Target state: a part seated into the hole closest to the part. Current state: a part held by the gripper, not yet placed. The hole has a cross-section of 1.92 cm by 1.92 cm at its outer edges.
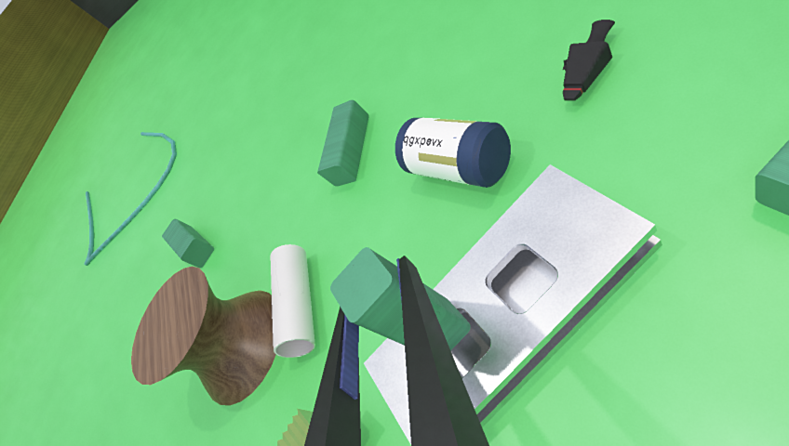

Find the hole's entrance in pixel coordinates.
(456, 343)
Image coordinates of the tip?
(441, 328)
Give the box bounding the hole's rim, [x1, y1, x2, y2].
[422, 305, 494, 385]
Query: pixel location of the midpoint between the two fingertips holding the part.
(377, 283)
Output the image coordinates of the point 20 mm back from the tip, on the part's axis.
(410, 311)
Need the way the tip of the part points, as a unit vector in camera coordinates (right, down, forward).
[0.57, 0.44, 0.69]
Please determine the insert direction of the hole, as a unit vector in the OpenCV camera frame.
[0.57, 0.44, 0.69]
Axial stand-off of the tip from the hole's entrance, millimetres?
2.5 mm
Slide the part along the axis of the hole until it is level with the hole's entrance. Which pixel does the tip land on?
(445, 330)
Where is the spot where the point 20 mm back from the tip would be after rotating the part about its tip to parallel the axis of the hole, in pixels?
(410, 310)
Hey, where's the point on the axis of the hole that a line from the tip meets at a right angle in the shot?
(453, 341)
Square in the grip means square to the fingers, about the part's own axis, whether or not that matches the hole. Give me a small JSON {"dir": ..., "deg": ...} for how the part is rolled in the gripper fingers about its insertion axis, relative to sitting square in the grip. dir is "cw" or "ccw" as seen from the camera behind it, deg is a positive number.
{"dir": "ccw", "deg": 13.0}
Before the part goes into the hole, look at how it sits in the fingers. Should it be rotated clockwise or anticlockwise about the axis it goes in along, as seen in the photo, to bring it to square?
It should be rotated clockwise.
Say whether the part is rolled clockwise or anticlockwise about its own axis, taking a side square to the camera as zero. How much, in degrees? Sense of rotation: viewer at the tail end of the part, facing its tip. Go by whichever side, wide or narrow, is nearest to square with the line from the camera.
19.2° clockwise
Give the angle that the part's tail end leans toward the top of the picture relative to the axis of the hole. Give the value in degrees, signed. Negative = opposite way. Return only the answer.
-0.3
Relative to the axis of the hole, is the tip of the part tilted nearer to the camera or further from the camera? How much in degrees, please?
0.2° further
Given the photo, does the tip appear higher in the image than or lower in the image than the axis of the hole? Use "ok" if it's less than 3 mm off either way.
ok
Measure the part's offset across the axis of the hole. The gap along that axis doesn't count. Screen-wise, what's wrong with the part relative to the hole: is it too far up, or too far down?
It's too far up on the screen.
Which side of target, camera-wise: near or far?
Far.
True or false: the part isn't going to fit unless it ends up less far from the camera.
True
